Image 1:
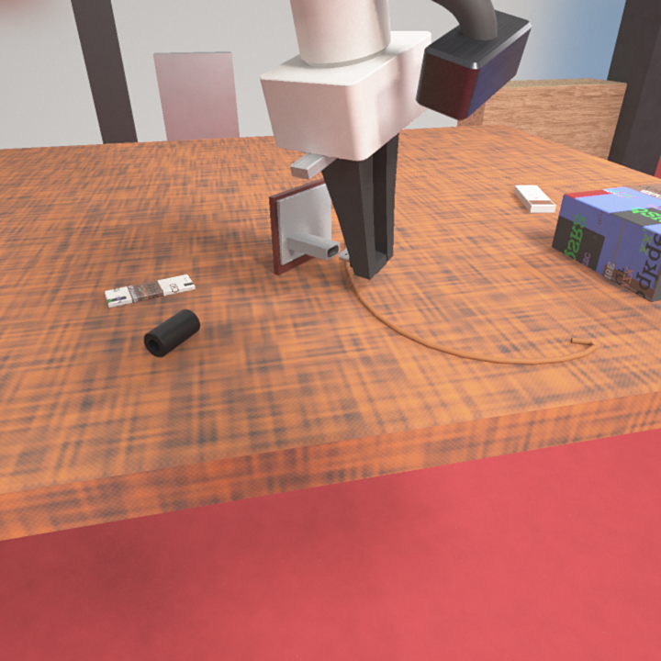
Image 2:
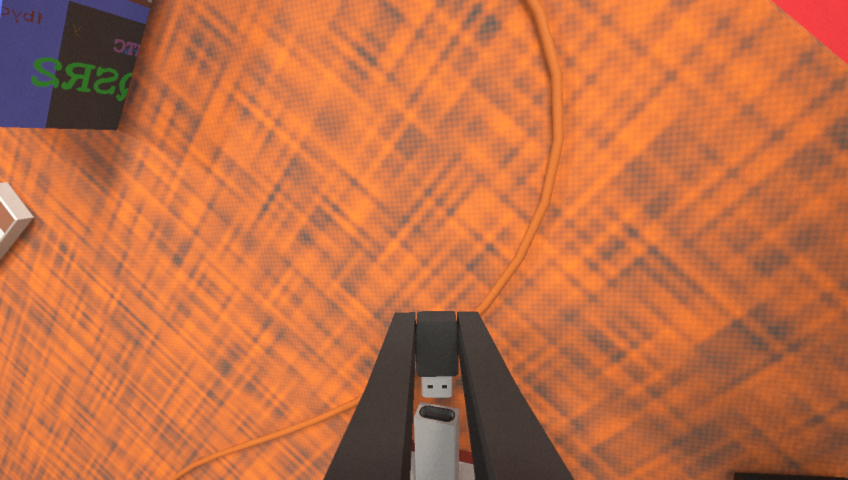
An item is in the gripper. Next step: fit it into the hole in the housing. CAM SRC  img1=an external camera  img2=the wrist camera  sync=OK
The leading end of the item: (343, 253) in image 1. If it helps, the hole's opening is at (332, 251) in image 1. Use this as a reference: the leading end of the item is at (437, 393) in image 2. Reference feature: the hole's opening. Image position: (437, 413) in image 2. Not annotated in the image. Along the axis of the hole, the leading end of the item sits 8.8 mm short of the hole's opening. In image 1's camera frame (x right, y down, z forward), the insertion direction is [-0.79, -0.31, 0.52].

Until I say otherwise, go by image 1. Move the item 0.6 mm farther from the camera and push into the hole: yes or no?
No. Turn the item 15° clockwise, as seen from its rear end. Then make that move, and push it straight in.
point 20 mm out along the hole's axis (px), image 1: (357, 258)
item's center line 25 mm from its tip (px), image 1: (374, 262)
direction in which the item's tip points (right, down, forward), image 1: [-0.79, -0.31, 0.52]
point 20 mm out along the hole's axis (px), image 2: (436, 364)
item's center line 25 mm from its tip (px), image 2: (436, 329)
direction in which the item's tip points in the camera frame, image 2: [0.02, 0.97, 0.26]
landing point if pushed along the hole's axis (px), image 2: (437, 414)
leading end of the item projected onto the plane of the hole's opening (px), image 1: (332, 250)
